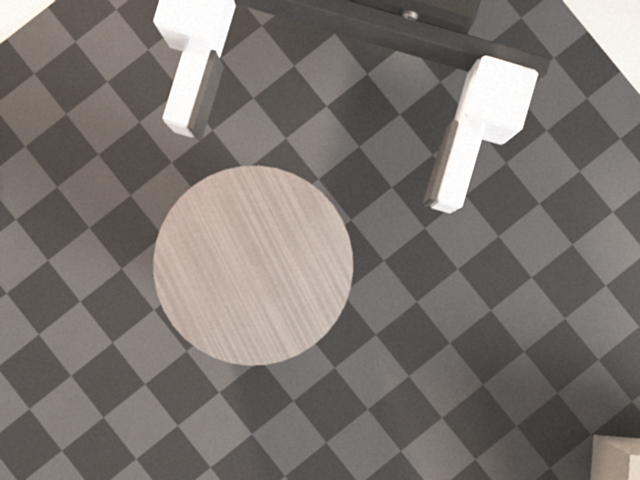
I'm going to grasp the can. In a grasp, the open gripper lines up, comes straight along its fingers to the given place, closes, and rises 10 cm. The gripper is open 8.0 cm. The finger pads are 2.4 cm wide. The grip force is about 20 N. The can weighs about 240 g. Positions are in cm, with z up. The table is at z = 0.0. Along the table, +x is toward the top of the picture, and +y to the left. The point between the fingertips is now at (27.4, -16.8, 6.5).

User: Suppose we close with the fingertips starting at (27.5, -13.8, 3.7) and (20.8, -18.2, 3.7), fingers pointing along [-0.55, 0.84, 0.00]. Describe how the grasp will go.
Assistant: It's held firmly, and lifts cleanly.
